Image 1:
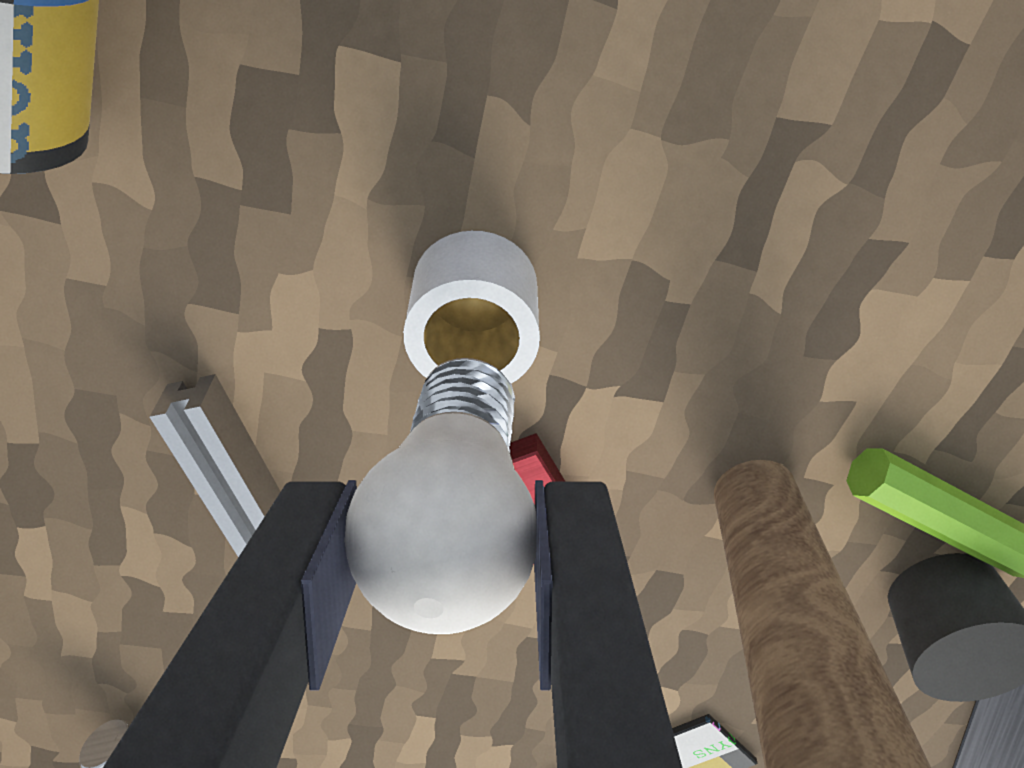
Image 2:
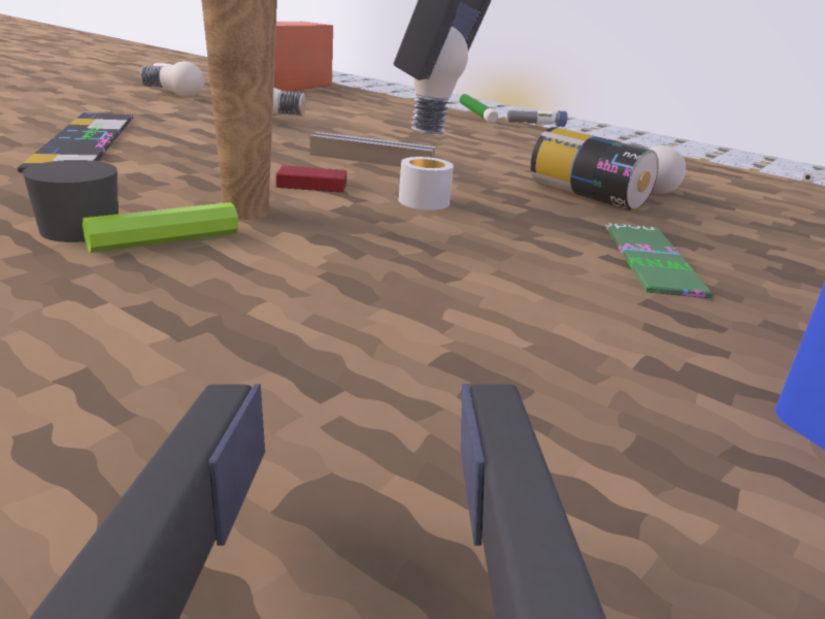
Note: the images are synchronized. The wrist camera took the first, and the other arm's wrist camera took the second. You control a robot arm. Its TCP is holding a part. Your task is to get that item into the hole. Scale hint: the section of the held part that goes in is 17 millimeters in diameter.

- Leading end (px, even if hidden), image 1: (468, 394)
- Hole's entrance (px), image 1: (471, 339)
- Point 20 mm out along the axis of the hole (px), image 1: (467, 402)
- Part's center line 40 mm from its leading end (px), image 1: (437, 558)
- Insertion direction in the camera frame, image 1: [0.00, -0.60, 0.80]
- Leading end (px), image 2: (427, 131)
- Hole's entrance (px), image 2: (427, 163)
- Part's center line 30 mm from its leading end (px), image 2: (436, 67)
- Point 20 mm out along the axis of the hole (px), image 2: (431, 122)
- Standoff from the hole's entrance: 15.7 mm
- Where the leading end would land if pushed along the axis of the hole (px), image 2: (424, 162)
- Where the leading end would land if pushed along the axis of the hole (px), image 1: (471, 345)
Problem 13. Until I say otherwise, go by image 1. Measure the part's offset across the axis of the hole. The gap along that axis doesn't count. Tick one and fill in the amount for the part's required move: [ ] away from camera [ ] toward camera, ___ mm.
Toward camera, 1.6 mm
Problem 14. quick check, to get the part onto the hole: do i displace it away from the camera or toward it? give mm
toward the camera, 1.6 mm
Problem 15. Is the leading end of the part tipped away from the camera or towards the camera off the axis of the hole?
Away
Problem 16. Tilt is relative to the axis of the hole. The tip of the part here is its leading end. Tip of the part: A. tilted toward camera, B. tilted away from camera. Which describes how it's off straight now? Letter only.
B
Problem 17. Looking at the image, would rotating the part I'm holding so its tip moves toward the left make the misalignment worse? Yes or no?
No
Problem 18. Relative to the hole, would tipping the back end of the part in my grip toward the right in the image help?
Yes
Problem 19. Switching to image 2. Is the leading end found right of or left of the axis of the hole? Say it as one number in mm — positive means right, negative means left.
-1.4
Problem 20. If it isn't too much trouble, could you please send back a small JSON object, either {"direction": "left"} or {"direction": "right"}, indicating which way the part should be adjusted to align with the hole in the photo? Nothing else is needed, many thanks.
{"direction": "right"}
